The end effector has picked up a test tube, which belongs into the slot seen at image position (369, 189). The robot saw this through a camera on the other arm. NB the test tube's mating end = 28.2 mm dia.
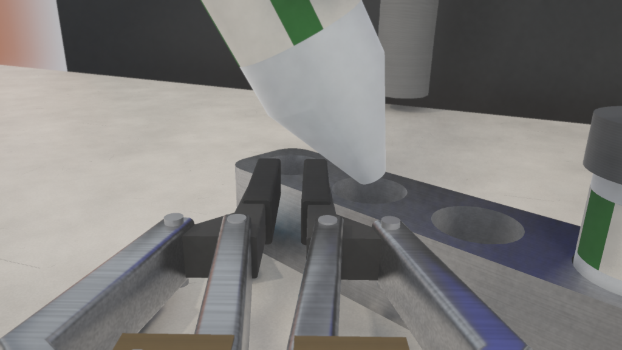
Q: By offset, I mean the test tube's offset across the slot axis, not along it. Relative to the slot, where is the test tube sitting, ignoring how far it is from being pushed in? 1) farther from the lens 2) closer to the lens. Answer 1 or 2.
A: 2
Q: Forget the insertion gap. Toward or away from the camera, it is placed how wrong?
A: Too much toward the camera
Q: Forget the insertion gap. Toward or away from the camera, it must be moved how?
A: Away from the camera
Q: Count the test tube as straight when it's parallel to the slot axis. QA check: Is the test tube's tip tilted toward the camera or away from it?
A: The tip is tilted 11° away from the camera.
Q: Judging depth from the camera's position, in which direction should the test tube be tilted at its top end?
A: Away from the camera's position
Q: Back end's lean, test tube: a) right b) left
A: b
